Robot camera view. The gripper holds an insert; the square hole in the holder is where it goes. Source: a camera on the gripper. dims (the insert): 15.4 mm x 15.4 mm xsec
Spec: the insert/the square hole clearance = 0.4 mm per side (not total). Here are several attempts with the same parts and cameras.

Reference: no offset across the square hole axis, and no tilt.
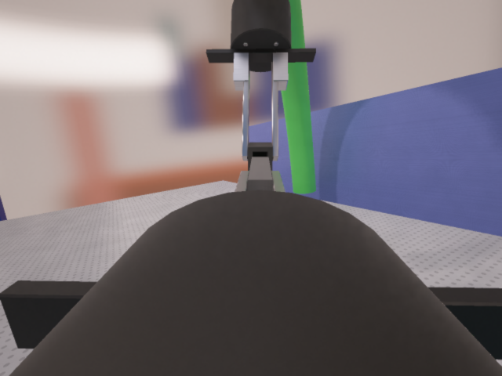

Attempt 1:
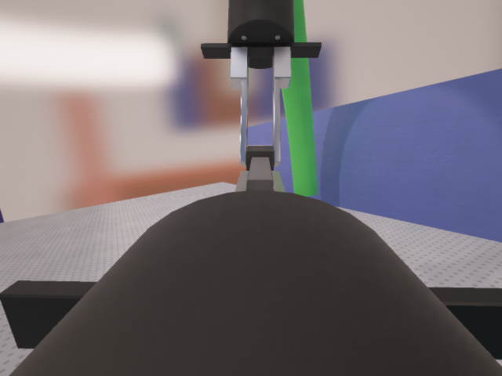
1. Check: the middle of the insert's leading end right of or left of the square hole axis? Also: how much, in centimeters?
Right, 0.01 cm
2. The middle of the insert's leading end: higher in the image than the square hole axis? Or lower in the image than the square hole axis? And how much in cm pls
0.00 cm
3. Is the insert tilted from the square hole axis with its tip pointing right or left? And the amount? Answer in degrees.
0 deg
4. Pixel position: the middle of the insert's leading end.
(260, 165)
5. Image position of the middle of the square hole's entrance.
(260, 164)
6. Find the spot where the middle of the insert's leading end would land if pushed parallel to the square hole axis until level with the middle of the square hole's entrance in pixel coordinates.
(260, 164)
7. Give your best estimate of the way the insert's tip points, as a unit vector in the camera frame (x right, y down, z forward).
[0.03, -0.29, 0.96]

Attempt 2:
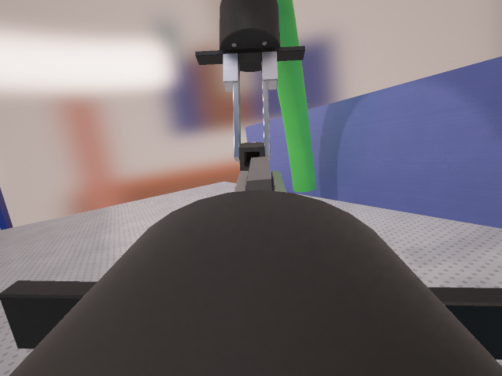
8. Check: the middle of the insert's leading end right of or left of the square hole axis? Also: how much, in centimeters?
Right, 0.86 cm
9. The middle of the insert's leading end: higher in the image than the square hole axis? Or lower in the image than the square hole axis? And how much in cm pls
Higher, 0.02 cm
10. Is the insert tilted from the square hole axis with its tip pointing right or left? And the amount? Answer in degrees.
0 deg
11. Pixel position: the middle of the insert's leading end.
(260, 165)
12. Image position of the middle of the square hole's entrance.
(252, 159)
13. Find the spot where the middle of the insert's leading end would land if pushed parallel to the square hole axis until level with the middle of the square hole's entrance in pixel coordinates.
(260, 159)
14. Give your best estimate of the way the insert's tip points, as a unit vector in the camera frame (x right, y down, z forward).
[0.03, -0.29, 0.96]

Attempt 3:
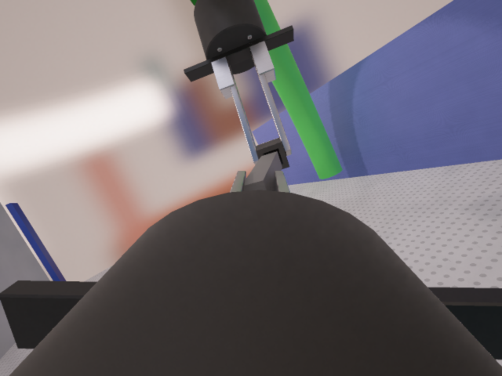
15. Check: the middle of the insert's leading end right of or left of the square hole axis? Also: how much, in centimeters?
Left, 0.16 cm
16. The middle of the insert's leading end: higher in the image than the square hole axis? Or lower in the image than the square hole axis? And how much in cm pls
Lower, 0.05 cm
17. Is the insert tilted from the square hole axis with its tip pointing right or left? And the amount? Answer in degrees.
Right, 10 deg
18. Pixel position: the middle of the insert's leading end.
(271, 161)
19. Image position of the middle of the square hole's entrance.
(272, 158)
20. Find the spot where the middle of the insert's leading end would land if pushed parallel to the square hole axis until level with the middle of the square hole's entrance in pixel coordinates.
(271, 159)
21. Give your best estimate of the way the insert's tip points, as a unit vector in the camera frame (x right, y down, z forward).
[0.20, -0.35, 0.91]

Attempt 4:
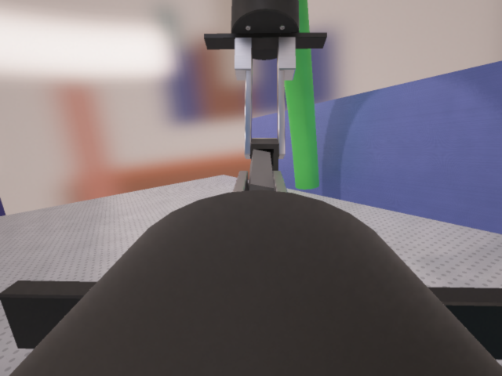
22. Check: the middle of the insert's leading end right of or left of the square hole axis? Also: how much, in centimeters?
Left, 0.44 cm
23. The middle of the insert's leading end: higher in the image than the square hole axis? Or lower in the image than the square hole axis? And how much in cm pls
Lower, 0.03 cm
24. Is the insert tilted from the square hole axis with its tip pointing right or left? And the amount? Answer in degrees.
0 deg
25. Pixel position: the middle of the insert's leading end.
(260, 158)
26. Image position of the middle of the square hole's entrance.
(264, 157)
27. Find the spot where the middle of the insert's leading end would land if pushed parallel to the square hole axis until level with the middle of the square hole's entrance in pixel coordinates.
(260, 157)
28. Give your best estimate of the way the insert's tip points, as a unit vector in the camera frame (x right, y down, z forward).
[0.02, -0.41, 0.91]
